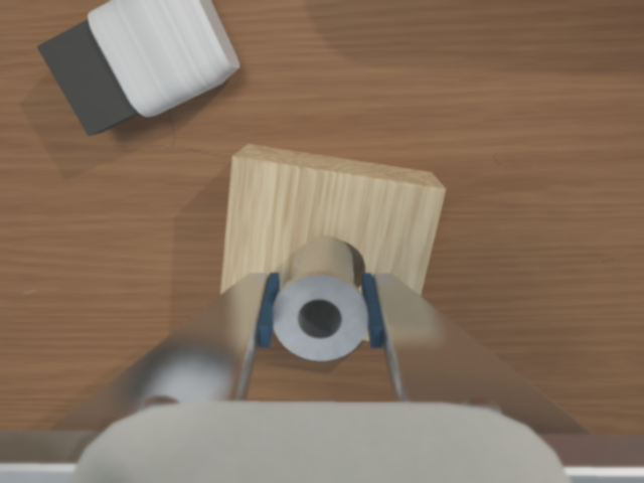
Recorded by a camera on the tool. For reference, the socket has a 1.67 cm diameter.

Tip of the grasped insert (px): (325, 261)
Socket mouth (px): (333, 270)
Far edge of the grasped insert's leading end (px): (323, 286)
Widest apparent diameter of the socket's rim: 65 px
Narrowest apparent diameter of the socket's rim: 59 px
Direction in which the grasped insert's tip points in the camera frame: [0.05, -0.32, 0.95]
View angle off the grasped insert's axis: 22°
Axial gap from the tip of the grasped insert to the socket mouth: 2 mm
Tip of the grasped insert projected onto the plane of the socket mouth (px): (325, 258)
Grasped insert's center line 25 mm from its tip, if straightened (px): (320, 307)
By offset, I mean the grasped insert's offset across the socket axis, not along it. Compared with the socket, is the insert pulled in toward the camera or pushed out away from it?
Pulled in
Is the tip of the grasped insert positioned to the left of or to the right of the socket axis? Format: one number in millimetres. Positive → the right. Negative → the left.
-2
